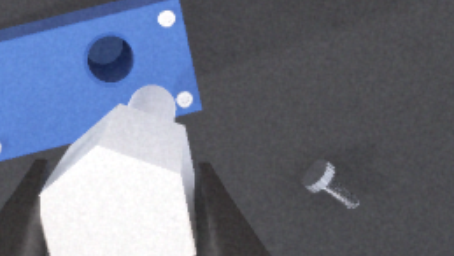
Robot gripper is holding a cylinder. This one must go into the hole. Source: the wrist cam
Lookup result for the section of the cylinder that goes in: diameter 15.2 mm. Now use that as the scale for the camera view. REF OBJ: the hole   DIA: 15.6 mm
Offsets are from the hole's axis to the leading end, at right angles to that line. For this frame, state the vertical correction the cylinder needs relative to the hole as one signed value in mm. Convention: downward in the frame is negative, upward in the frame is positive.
+14 mm
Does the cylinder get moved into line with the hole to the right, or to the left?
left
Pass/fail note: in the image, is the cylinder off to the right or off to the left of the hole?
Off to the right
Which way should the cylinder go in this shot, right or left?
It should go left.
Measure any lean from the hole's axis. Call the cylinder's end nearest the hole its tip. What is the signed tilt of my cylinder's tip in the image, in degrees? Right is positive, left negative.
11.7°
